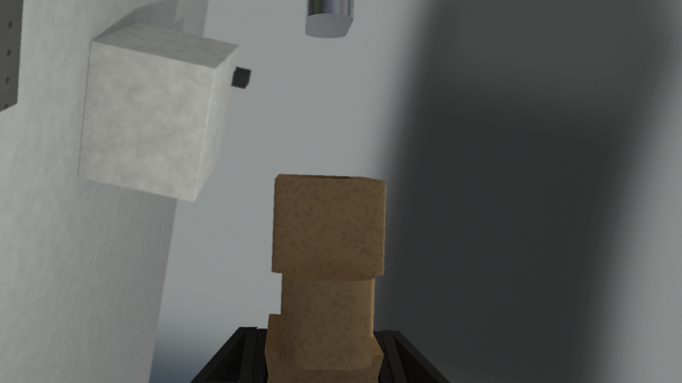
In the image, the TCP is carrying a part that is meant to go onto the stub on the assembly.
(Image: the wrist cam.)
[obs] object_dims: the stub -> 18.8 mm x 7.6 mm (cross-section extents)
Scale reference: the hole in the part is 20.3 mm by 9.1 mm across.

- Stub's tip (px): [328, 26]
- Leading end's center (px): [325, 177]
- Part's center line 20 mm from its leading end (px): [321, 293]
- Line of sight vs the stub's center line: 77°
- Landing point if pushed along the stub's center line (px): [330, 27]
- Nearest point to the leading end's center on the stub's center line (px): [323, 176]

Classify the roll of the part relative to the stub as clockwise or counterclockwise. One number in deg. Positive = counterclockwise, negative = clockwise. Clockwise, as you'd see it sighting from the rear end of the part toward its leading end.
0

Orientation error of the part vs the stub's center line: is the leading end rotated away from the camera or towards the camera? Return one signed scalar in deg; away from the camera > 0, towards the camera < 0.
0

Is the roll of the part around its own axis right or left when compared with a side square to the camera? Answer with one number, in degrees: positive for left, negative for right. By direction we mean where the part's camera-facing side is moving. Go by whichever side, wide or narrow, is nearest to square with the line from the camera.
-4
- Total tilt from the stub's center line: 0°
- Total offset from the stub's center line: 0.4 mm
